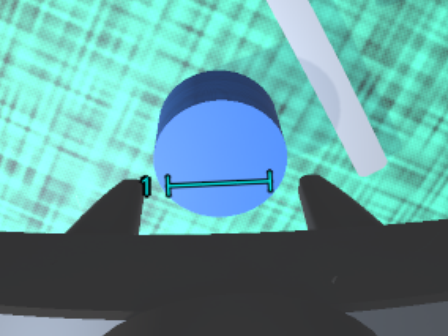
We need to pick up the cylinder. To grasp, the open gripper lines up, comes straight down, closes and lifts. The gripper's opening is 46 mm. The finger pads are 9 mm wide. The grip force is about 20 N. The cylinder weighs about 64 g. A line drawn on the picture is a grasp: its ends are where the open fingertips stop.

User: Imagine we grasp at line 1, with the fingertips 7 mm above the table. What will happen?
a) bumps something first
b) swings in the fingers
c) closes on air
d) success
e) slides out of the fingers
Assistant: e
